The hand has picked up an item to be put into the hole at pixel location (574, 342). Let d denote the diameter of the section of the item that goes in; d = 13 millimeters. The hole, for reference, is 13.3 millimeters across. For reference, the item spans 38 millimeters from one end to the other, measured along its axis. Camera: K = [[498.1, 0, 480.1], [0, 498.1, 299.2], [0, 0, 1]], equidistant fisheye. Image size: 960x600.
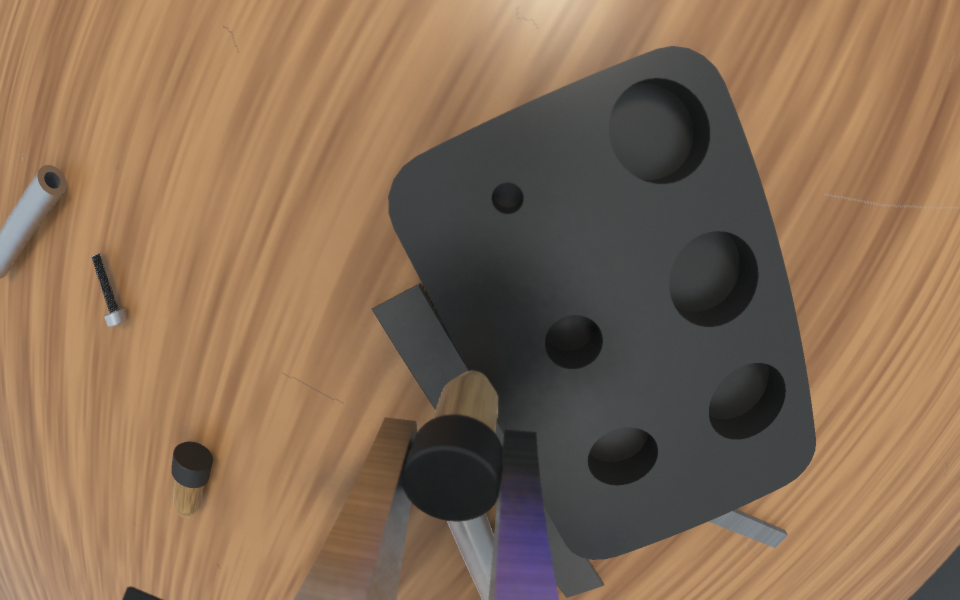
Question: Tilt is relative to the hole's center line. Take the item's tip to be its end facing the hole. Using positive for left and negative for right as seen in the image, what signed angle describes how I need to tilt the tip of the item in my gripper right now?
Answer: 2°
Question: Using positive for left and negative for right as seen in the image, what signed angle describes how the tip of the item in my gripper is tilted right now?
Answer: -2°
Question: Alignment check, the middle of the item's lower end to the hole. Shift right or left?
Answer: right
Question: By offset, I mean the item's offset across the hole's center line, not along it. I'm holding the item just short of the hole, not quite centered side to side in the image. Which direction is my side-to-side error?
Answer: Leftward.
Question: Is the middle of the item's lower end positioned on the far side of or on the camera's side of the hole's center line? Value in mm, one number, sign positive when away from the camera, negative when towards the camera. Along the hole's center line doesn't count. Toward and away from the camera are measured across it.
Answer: 9.9
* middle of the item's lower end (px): [473, 385]
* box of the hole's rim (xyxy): [544, 315, 602, 369]
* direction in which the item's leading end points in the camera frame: [0.09, -0.31, 0.95]
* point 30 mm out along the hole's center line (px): [592, 411]
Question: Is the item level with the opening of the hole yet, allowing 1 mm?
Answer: yes
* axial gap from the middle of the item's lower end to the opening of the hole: 0.3 mm
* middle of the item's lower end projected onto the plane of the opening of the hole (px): [473, 384]
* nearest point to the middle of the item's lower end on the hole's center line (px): [574, 343]
